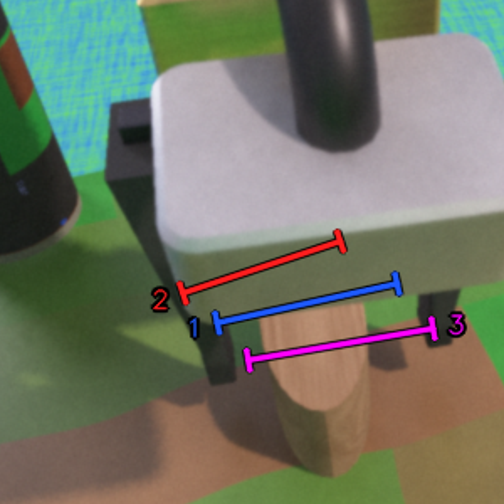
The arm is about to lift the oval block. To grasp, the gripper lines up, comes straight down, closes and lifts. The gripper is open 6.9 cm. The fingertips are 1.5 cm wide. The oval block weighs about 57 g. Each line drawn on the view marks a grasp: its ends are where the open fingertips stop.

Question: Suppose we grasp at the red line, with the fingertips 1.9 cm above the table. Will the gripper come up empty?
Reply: Yes
